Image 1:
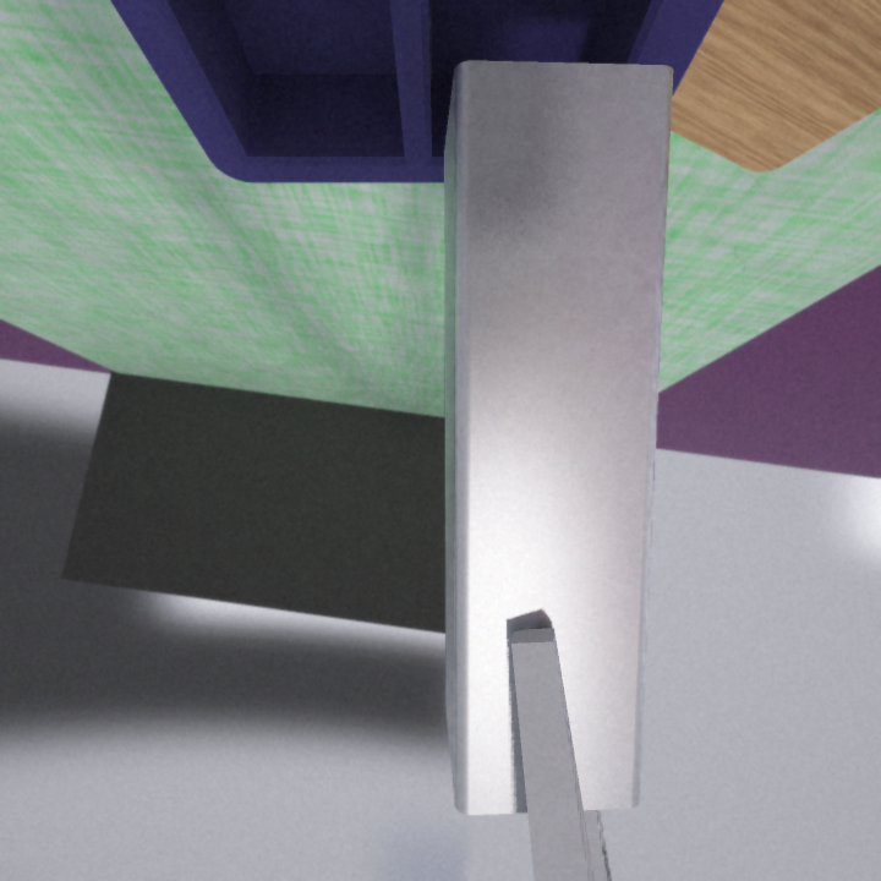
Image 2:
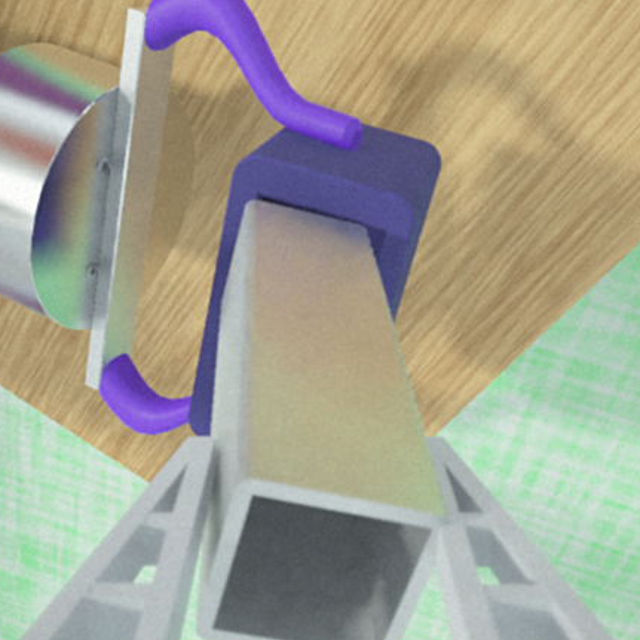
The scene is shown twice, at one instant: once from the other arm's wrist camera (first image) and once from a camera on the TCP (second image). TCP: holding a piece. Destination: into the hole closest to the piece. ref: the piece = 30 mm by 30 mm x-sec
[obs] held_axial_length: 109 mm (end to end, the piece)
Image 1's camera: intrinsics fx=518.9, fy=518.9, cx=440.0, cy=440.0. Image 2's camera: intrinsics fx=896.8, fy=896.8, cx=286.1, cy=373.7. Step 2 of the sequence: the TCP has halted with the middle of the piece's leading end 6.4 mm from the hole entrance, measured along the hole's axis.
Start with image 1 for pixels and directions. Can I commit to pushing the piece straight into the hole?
Not yet. Tilt the piece's back end 3 deg right and 16 deg toward the camera, pivoting on its leading end. Roll it 3 deg counterclockwise, as seen from its back end. Shift the piece 2.8 mm left and 2.0 mm away from the camera. Then slide it straight in.
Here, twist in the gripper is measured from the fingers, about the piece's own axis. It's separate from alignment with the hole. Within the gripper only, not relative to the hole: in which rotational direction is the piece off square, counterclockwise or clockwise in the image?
Clockwise
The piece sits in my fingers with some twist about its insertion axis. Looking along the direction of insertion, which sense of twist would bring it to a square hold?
Counterclockwise
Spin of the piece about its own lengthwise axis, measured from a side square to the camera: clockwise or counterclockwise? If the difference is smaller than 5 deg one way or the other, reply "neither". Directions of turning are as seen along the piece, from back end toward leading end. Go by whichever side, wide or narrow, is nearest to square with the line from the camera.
clockwise
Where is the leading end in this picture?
(541, 119)
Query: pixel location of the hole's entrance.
(523, 96)
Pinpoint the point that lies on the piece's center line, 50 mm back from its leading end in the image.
(535, 428)
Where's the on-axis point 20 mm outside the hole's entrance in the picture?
(526, 205)
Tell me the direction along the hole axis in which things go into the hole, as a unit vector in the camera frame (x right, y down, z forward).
[0.00, -0.99, 0.17]
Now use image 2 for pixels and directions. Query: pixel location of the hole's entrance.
(306, 272)
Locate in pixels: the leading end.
(293, 269)
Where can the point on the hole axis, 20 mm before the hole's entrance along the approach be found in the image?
(286, 301)
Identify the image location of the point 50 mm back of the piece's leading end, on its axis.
(301, 370)
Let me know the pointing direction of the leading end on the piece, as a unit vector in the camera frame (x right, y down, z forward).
[-0.03, -0.50, 0.87]
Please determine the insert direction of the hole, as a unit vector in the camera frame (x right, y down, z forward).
[0.26, -0.43, 0.86]
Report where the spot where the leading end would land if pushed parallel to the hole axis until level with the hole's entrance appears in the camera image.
(299, 260)
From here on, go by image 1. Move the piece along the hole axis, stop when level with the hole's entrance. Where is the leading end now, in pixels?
(540, 84)
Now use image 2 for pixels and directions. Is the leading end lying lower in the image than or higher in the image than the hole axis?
higher
